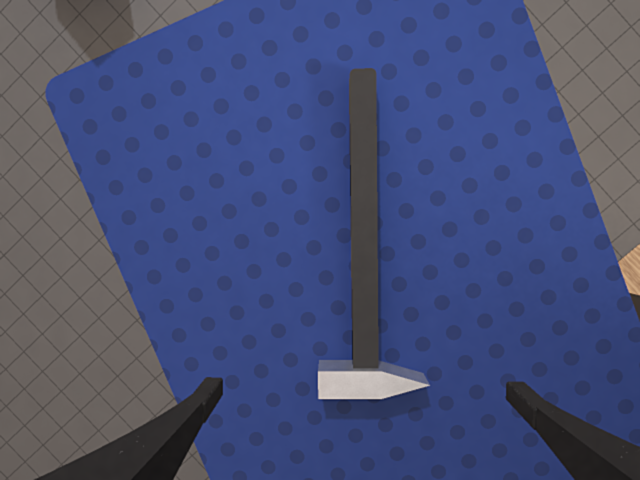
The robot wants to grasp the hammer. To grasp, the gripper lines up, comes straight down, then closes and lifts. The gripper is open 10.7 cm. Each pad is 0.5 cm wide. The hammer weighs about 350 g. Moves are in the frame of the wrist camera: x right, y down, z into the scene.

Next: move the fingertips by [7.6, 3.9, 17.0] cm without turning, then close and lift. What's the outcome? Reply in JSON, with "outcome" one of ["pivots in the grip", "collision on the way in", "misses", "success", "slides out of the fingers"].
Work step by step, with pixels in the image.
Open fingertips: [365, 352] and [493, 353]
Their height above the table: 0.8 cm
Way in: a finger hits the hammer at [358, 352].
Answer: {"outcome": "collision on the way in"}

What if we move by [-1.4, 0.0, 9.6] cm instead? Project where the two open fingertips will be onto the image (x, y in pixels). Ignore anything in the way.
[240, 327] and [407, 329]
